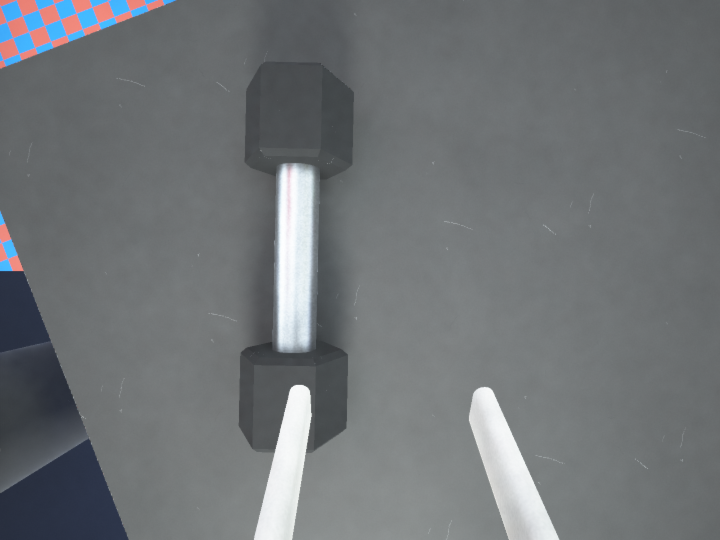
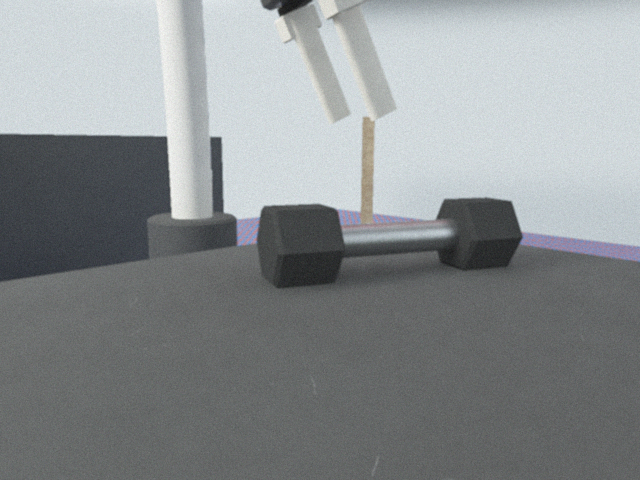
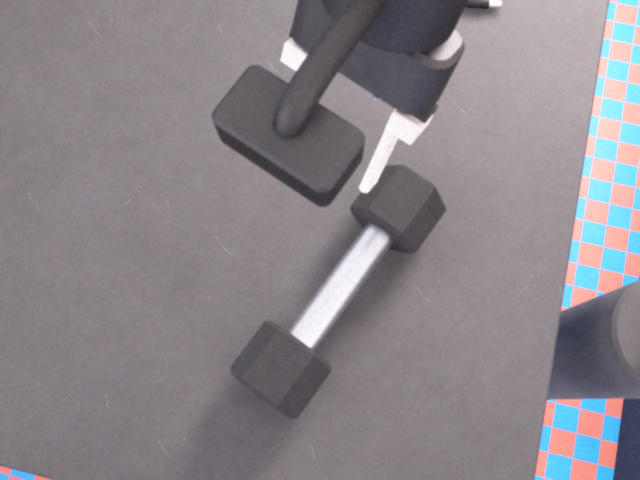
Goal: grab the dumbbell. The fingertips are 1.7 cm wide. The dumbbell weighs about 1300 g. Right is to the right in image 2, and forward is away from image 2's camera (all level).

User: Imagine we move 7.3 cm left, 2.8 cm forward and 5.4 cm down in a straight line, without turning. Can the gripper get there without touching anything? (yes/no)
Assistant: yes
